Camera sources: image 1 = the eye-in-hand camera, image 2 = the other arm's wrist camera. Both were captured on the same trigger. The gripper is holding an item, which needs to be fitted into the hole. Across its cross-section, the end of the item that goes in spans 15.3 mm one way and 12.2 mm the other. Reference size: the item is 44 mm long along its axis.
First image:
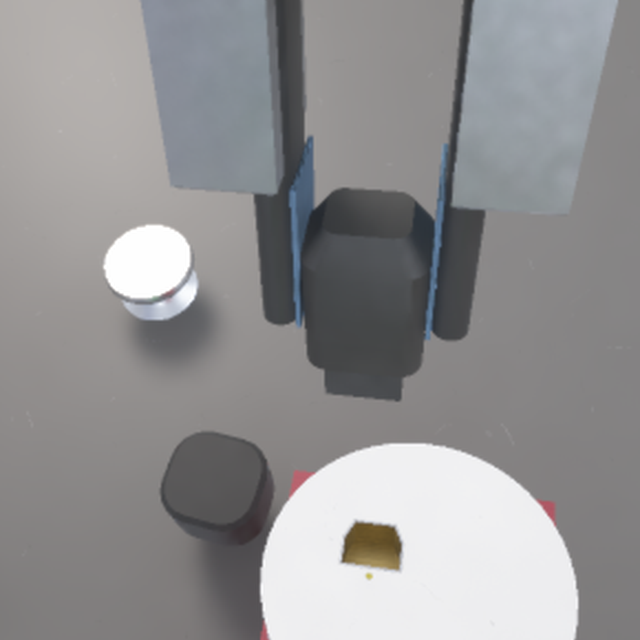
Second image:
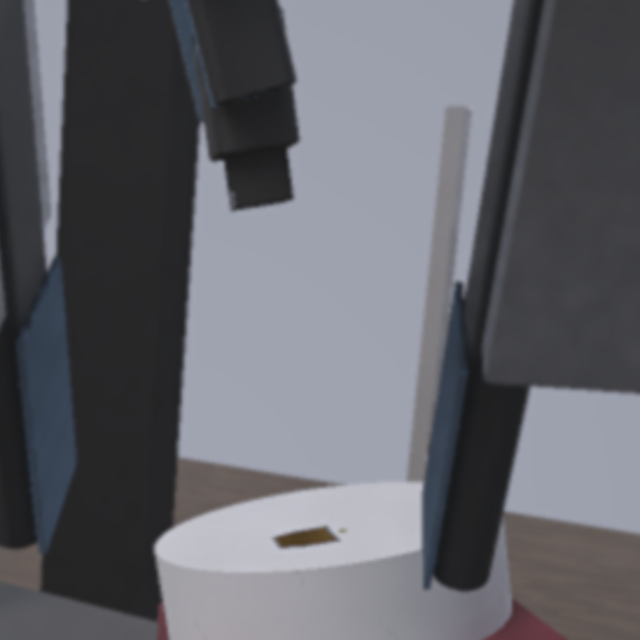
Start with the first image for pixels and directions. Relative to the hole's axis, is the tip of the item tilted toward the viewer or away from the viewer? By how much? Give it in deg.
0 deg
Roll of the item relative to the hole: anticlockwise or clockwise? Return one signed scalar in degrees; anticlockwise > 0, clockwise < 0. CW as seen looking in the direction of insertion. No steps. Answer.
0
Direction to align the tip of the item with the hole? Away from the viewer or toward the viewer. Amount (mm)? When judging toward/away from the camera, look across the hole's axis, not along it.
Toward, 0.3 mm
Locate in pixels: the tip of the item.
x=366, y=374
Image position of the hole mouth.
x=372, y=544
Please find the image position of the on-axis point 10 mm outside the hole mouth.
x=373, y=527
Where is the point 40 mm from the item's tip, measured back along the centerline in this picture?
x=368, y=230
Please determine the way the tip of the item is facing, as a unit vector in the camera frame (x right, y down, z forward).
[0.04, 0.67, 0.74]
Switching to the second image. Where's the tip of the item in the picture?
x=260, y=206
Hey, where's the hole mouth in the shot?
x=304, y=538
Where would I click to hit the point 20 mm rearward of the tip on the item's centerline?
x=248, y=111
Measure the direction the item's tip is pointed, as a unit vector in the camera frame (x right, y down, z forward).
[0.16, 0.96, 0.21]
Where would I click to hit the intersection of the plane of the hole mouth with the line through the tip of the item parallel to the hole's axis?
x=306, y=540
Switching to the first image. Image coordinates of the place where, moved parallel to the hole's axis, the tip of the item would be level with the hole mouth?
x=363, y=543
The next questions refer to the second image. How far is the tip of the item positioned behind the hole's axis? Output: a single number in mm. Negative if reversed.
-2.7
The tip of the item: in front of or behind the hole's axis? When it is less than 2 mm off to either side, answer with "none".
In front
